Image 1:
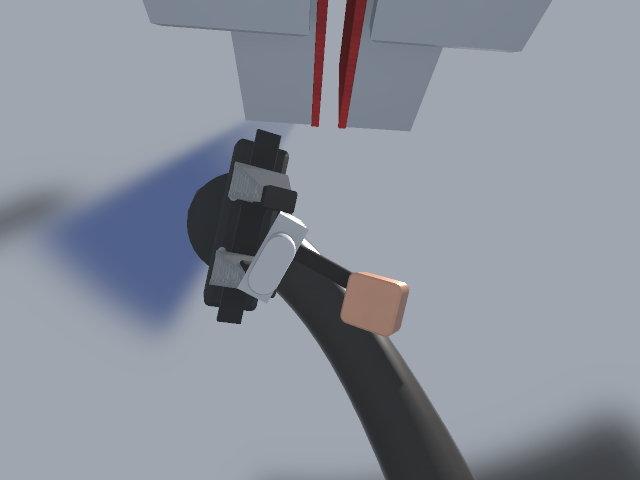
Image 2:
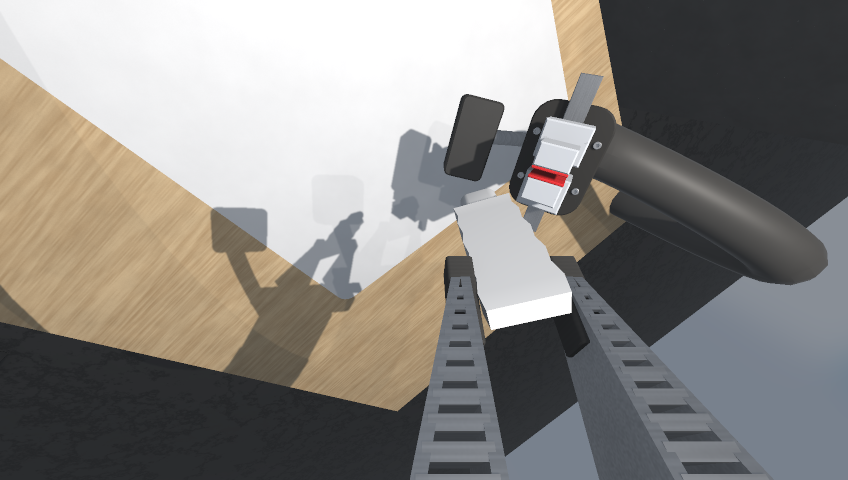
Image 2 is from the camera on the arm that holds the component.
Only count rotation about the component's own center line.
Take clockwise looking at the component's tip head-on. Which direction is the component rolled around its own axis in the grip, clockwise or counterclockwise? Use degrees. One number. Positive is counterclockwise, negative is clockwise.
-17
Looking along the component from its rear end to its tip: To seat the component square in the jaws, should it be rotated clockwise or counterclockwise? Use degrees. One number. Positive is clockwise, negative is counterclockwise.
17
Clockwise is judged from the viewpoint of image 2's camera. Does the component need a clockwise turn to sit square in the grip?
yes
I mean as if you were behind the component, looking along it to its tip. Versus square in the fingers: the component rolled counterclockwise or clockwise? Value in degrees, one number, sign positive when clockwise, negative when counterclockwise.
-17
